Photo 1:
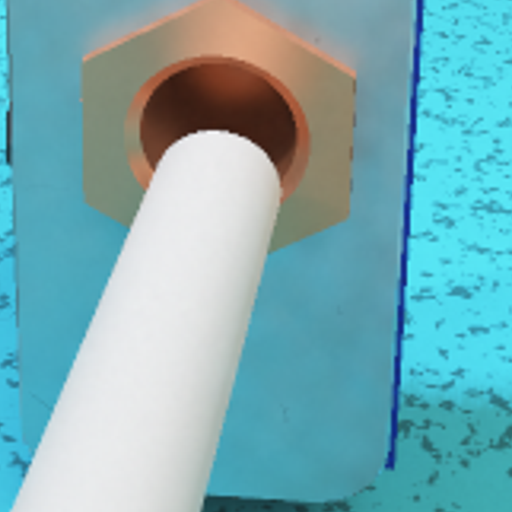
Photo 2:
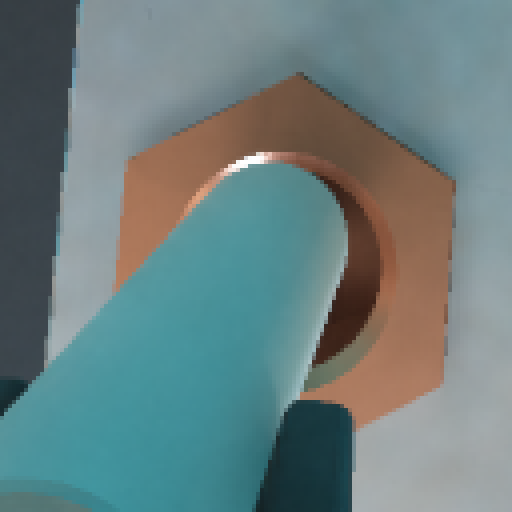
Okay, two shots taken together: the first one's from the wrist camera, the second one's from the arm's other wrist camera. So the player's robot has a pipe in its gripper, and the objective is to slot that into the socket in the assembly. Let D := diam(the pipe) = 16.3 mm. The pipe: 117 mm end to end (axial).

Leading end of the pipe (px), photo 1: (217, 188)
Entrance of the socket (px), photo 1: (216, 141)
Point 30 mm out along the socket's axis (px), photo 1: (183, 264)
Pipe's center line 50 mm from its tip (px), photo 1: (134, 434)
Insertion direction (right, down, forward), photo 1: [0.06, -0.34, 0.94]
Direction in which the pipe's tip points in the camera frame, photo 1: [0.10, -0.33, 0.94]
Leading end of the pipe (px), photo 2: (269, 243)
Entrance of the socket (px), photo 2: (281, 271)
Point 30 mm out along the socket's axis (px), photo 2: (237, 328)
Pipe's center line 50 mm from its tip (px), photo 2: (205, 350)
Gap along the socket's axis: 5.7 mm
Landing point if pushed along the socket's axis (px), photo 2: (276, 235)
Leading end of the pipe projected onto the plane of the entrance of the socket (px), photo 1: (222, 167)

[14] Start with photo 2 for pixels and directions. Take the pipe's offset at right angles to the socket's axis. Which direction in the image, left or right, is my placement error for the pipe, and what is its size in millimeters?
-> Left, 0.6 mm

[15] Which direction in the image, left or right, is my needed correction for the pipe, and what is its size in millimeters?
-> Right, 0.6 mm

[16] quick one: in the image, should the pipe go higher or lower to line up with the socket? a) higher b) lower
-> b

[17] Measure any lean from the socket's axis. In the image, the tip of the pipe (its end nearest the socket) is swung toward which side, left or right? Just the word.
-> left

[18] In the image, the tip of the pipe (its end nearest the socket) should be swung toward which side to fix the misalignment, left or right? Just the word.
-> right

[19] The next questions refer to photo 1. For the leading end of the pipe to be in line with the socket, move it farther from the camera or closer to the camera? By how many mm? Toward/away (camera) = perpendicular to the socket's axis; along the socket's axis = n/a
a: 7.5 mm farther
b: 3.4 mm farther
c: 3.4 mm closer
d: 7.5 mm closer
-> c

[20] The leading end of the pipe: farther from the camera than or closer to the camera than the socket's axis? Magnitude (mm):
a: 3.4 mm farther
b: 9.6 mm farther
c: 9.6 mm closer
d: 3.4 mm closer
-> a
